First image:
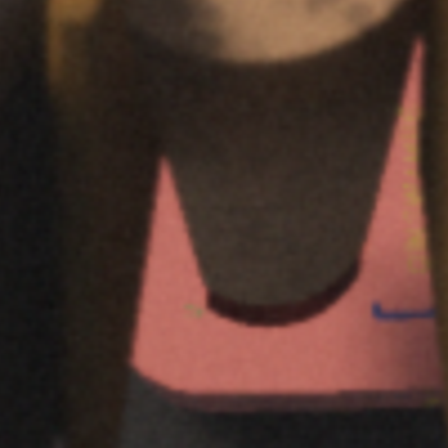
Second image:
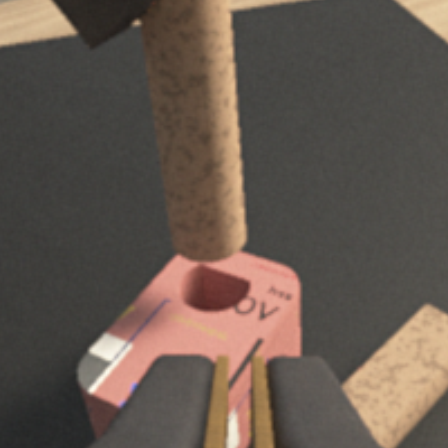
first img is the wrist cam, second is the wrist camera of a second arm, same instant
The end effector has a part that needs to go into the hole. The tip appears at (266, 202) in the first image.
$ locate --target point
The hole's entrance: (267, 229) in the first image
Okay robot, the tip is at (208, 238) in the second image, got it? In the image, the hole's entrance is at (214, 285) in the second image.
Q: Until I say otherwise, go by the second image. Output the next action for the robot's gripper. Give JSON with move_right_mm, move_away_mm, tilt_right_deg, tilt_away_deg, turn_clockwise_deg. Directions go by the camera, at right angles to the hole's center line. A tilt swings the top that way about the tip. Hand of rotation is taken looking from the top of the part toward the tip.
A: {"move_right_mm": 0.0, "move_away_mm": -0.2, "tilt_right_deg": -1, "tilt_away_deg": -1, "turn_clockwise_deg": -2}
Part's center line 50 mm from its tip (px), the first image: (259, 51)
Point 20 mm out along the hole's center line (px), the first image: (268, 189)
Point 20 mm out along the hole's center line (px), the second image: (207, 222)
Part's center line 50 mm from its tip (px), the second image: (187, 37)
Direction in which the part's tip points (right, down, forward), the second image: [0.05, 0.82, 0.57]
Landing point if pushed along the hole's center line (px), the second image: (214, 285)
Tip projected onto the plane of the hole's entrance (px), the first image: (265, 231)
